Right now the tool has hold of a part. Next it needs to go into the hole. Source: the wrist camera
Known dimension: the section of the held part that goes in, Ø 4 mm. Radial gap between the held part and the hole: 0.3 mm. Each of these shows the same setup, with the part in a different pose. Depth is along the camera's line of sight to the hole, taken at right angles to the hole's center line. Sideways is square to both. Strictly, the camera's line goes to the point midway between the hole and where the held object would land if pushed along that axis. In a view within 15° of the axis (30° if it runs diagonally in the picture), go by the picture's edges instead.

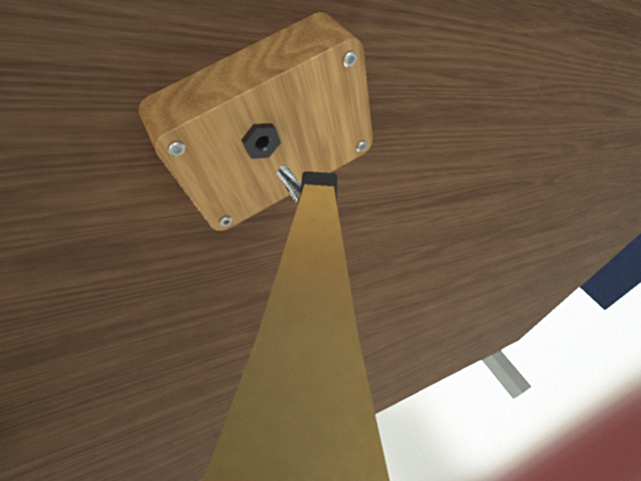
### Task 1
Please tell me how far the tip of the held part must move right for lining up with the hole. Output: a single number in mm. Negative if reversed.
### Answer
0
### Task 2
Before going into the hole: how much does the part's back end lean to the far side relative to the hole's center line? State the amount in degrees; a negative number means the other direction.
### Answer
0
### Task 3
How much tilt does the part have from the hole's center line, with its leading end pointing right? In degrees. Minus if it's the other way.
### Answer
0
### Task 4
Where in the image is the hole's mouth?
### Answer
x=263, y=143
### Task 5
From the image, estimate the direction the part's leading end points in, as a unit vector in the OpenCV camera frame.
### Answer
[-0.48, -0.70, 0.54]

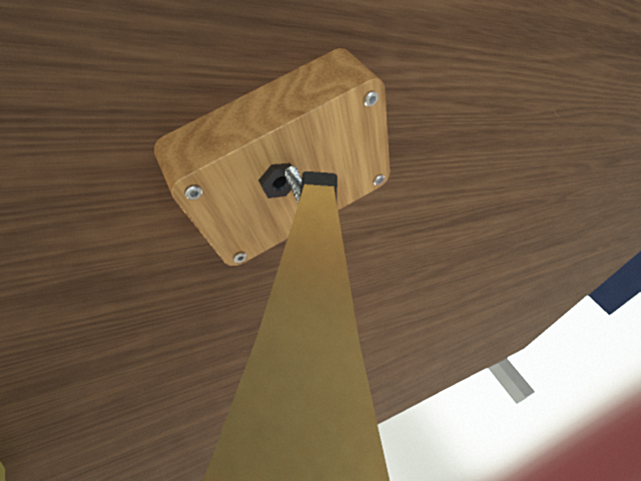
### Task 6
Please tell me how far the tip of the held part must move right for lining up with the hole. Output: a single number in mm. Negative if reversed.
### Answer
-5
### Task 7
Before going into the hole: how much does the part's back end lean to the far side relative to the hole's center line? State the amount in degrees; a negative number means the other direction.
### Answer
-7
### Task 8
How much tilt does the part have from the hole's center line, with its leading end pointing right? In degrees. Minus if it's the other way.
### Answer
7
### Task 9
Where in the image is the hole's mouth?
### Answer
x=280, y=183
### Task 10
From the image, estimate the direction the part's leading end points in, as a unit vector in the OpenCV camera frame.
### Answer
[-0.32, -0.70, 0.63]

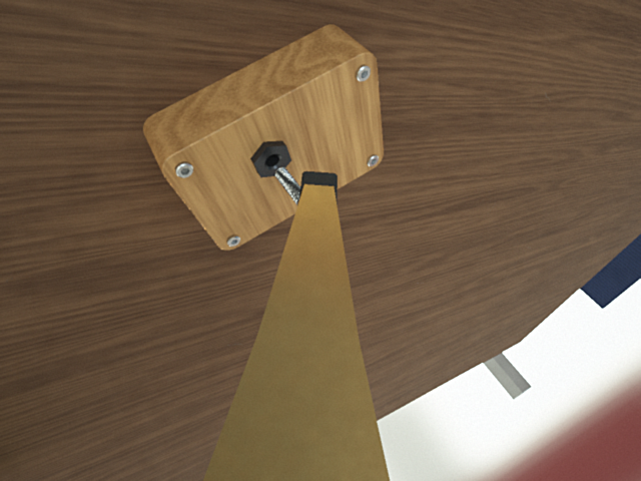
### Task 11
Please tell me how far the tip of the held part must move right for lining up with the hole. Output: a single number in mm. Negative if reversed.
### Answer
0
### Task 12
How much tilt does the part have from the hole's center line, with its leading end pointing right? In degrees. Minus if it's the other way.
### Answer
-1
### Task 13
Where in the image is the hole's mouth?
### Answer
x=273, y=162
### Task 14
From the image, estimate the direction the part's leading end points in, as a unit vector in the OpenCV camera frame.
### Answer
[-0.51, -0.67, 0.54]

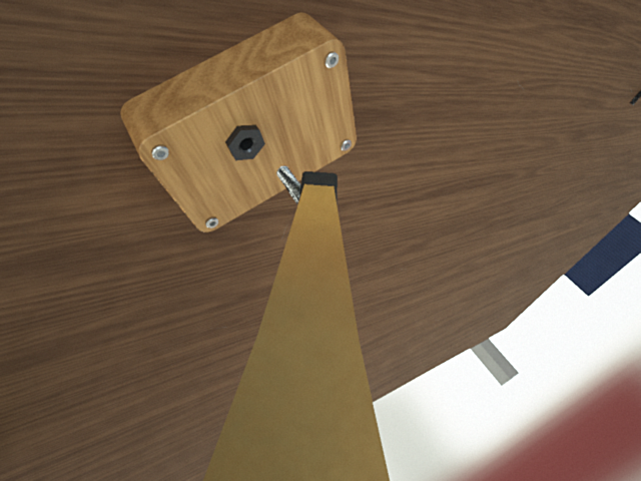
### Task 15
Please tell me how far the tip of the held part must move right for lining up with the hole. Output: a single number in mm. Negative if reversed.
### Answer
-4
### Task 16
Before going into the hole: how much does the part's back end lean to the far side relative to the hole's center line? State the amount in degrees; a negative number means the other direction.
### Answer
-2
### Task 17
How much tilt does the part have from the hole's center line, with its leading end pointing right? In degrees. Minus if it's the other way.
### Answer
1
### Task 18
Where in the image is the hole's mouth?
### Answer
x=247, y=145
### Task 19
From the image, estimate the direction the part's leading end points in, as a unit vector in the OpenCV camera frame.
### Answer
[-0.48, -0.70, 0.54]

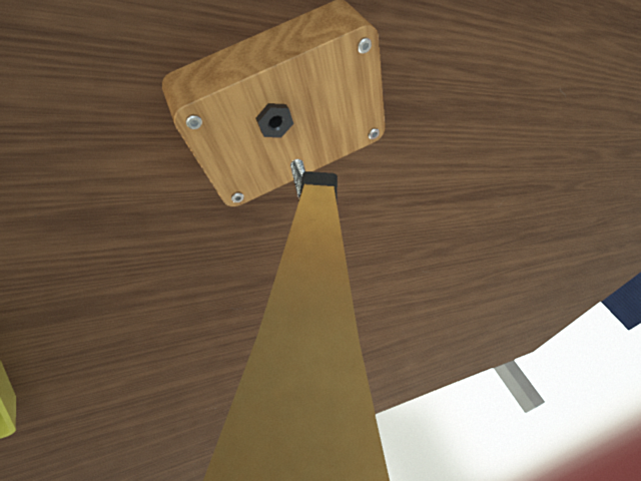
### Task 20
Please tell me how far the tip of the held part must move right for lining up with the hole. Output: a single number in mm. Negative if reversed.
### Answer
1
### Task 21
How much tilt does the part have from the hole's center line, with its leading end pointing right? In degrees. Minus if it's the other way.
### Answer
11
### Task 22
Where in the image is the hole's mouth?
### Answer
x=276, y=123
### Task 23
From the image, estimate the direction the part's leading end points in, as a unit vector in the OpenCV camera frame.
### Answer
[-0.21, -0.78, 0.58]

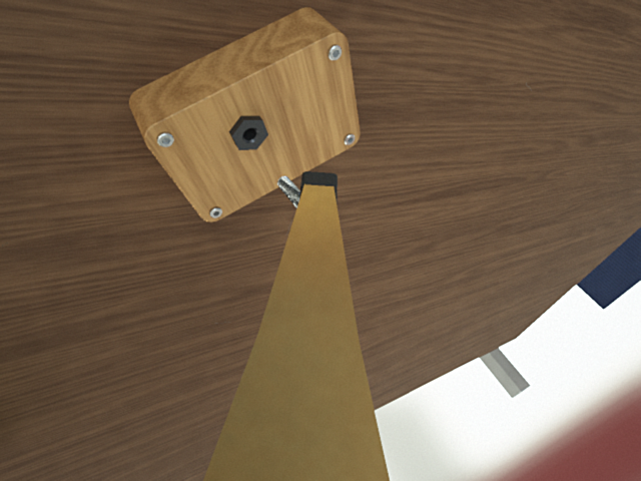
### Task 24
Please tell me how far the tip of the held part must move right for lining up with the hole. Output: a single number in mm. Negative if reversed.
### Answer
0
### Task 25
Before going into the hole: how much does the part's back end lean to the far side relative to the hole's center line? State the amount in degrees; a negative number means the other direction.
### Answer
-9
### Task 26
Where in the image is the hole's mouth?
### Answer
x=250, y=135
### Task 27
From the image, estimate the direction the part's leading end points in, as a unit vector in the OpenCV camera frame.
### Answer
[-0.48, -0.58, 0.66]

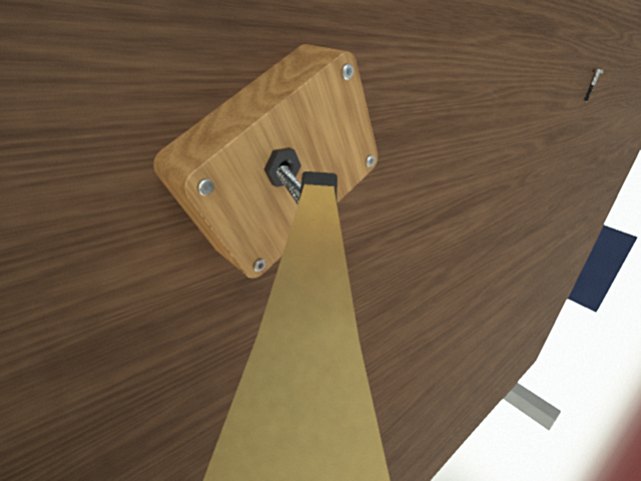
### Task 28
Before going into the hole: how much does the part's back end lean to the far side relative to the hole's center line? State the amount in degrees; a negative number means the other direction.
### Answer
0
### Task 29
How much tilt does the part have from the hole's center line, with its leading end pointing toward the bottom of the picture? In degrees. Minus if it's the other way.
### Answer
-20
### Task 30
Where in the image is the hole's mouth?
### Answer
x=285, y=168
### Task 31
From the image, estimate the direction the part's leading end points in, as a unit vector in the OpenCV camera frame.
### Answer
[-0.48, -0.70, 0.54]

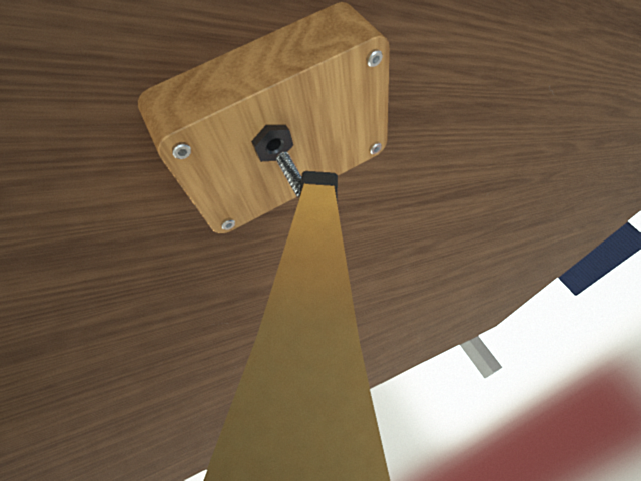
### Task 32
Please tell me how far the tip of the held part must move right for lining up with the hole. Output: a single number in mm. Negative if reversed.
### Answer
0
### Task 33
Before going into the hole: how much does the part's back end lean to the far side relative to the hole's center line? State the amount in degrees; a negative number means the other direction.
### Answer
9
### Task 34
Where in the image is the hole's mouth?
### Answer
x=275, y=146
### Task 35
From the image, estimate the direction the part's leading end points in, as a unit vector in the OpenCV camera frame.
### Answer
[-0.46, -0.82, 0.33]
